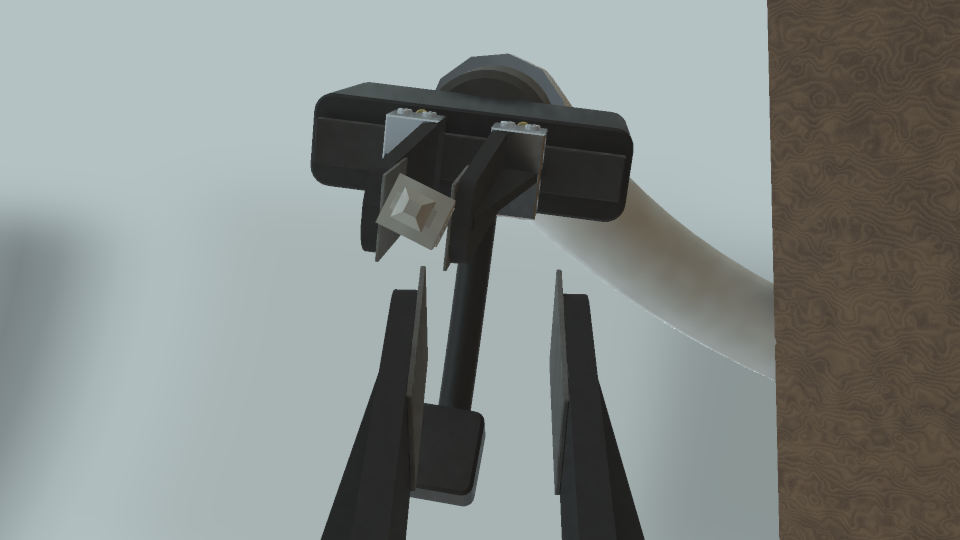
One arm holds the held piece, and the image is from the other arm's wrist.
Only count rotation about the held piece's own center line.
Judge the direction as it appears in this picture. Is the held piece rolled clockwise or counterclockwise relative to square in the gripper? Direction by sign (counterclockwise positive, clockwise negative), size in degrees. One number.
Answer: -19
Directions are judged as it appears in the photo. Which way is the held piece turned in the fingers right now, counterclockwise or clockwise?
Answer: Clockwise
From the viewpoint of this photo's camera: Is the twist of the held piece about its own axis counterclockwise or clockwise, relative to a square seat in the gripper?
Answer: Clockwise
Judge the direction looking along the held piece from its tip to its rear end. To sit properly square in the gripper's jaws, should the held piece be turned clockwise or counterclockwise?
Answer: Counterclockwise
